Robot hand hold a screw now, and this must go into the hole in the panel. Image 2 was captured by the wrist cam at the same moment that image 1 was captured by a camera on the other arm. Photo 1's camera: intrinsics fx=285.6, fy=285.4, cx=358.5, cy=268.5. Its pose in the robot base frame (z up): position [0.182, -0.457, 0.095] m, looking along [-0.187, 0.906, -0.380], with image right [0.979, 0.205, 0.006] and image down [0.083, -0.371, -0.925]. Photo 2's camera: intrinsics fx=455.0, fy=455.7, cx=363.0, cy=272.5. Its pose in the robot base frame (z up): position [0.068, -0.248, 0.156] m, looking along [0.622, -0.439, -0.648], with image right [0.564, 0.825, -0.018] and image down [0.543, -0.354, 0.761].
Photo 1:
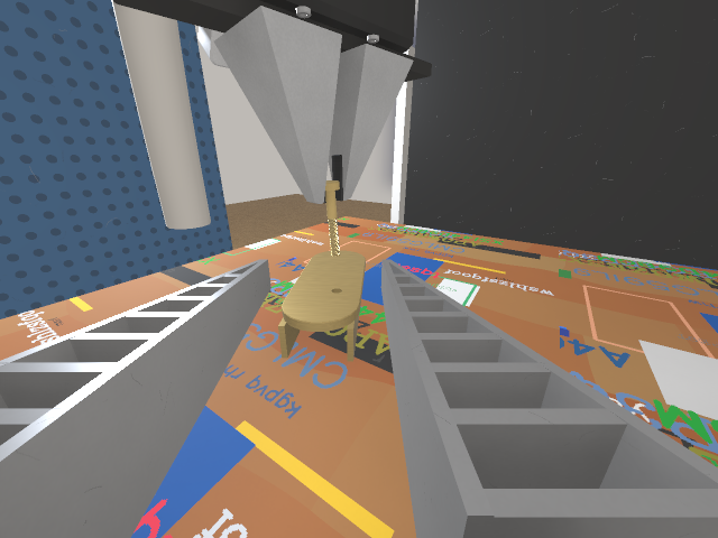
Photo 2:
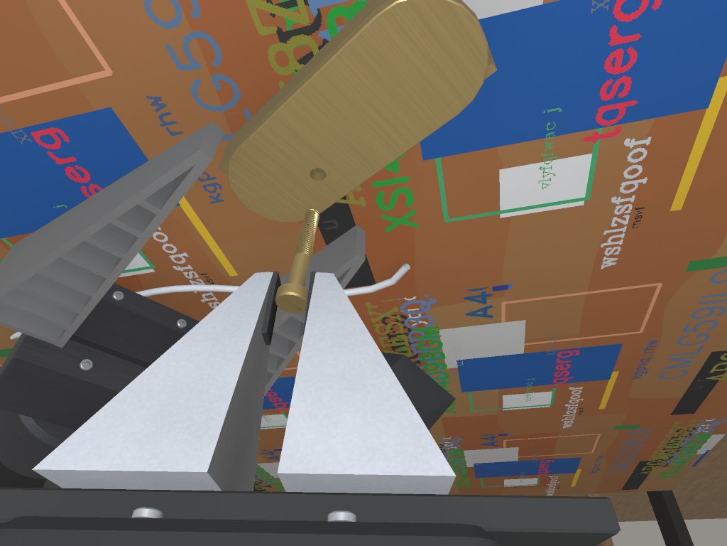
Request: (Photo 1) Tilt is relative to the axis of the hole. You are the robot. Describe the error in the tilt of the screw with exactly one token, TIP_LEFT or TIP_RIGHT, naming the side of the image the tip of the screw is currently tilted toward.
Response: TIP_RIGHT

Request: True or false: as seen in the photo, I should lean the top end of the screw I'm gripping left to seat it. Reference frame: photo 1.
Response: False

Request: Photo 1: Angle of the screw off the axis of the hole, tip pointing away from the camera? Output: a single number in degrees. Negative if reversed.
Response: 1

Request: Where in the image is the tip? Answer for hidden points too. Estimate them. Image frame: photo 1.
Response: x=335, y=255

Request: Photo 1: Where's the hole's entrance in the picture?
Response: x=336, y=290

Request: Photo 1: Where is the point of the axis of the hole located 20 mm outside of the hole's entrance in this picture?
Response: x=335, y=256

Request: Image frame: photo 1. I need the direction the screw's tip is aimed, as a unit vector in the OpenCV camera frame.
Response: [0.05, 0.91, 0.41]

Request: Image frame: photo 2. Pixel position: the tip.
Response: x=312, y=214

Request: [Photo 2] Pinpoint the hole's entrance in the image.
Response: x=318, y=174

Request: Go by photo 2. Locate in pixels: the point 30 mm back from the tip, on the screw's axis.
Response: x=296, y=283

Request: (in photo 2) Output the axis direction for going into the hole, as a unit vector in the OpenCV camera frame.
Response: [0.02, -0.76, 0.65]

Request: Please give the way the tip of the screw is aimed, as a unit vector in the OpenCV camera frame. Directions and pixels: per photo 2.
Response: [0.08, -0.75, 0.66]

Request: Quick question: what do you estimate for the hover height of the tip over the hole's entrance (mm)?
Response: 20.9 mm

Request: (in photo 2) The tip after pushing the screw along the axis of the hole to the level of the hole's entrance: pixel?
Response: x=317, y=174

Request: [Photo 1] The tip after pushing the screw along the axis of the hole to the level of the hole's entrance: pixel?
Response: x=336, y=290
